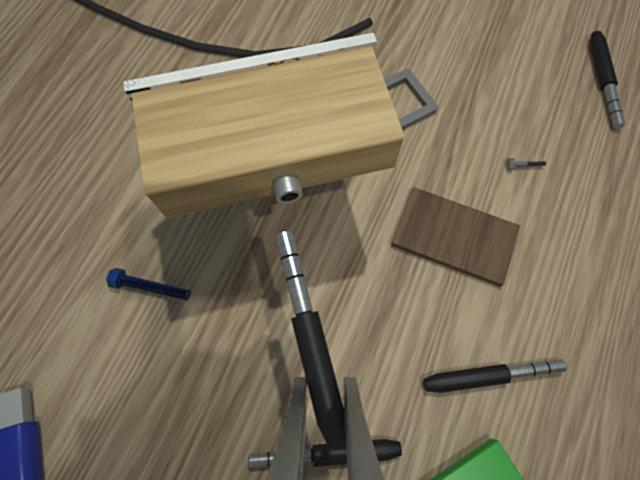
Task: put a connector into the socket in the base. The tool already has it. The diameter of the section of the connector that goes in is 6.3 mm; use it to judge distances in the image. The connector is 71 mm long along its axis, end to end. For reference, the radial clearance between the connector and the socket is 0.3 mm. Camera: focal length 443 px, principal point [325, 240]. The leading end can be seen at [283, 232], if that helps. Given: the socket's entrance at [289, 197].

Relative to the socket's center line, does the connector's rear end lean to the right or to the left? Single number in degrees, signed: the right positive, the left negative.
1.0
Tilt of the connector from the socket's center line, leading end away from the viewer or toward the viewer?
toward
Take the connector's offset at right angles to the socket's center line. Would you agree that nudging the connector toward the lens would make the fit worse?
Yes
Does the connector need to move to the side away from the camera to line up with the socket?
Yes
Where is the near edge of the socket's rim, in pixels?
[288, 193]
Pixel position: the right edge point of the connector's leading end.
[289, 230]
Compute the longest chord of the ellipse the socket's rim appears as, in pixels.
19
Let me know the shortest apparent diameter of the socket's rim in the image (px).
8
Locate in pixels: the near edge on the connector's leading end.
[282, 230]
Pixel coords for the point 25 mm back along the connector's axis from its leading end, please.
[300, 300]
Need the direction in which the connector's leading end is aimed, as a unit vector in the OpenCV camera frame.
[-0.26, -0.93, 0.26]
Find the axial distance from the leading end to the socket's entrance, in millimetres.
14.8
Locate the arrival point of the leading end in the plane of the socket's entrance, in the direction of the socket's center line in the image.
[274, 195]
